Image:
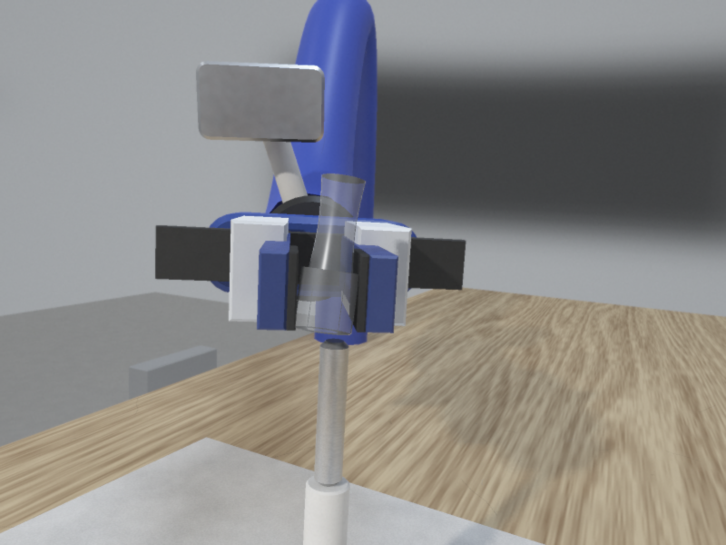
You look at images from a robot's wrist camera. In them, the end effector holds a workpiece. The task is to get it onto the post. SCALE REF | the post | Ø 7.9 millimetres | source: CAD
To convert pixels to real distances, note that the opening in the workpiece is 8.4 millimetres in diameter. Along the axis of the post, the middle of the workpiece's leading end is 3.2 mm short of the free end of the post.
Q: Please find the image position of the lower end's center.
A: (322, 330)
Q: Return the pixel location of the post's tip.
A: (334, 340)
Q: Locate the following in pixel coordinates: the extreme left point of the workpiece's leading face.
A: (293, 326)
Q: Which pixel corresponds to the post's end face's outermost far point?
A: (334, 338)
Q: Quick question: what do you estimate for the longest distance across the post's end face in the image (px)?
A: 18
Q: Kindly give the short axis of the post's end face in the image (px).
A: 4
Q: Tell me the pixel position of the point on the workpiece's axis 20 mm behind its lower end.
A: (332, 255)
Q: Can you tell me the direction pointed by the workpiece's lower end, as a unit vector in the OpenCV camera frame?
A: [-0.14, 0.99, 0.00]
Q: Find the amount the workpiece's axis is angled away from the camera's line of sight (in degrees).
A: 85
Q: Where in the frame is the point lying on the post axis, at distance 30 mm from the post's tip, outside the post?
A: (340, 229)
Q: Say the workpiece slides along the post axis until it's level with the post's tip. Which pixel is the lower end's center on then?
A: (321, 342)
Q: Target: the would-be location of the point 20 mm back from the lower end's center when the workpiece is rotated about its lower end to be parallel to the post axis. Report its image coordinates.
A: (325, 255)
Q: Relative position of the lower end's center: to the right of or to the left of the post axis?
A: Left
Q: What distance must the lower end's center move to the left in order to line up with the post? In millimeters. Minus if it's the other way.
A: -3
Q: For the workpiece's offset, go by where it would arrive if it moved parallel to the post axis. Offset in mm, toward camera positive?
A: 3 mm
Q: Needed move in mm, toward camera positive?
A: -3 mm
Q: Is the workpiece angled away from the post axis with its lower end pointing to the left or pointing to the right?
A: Left
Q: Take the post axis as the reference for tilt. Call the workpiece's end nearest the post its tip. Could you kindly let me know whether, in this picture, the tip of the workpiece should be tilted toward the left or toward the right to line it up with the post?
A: The tip should be tilted toward the right.
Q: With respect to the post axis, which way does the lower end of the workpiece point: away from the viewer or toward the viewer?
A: Toward
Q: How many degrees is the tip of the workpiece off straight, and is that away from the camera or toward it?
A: 7°, toward the camera
